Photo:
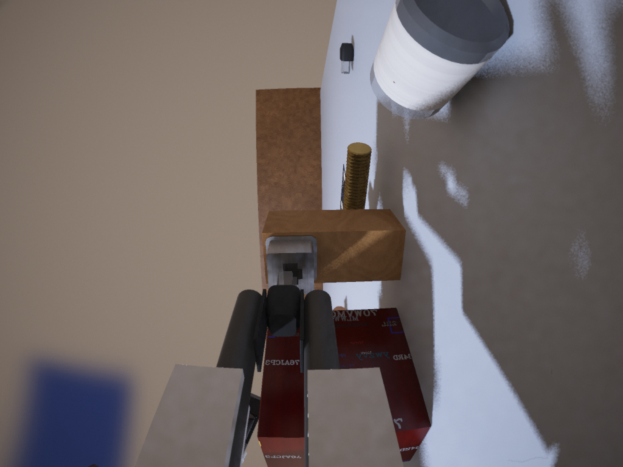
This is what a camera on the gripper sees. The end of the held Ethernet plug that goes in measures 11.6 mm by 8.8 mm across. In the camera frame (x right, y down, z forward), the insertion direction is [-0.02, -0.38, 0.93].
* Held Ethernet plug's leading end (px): [285, 281]
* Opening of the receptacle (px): [290, 274]
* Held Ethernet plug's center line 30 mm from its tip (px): [283, 320]
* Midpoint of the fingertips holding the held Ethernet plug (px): [284, 304]
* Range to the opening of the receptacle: 16.7 cm
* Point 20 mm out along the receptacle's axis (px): [289, 296]
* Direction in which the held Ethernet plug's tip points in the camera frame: [-0.03, -0.41, 0.91]
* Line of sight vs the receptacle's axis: 29 degrees
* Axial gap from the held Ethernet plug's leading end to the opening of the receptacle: 0.5 cm
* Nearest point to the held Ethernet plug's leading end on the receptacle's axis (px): [290, 279]
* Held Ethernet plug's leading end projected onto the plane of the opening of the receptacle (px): [286, 276]
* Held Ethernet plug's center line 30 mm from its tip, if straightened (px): [282, 317]
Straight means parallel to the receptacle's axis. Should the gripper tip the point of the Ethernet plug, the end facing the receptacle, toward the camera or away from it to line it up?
Away from it
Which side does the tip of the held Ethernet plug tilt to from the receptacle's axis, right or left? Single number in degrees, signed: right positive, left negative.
-1
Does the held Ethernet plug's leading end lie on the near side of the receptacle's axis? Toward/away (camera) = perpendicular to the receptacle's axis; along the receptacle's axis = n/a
No
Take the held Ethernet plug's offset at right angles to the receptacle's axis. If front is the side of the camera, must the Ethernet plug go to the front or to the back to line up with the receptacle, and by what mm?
To the front, 1 mm.
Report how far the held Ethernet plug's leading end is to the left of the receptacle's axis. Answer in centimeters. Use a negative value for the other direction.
0.2
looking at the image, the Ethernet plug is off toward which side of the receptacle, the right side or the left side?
the left side
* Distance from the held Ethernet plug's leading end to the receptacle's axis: 0.3 cm
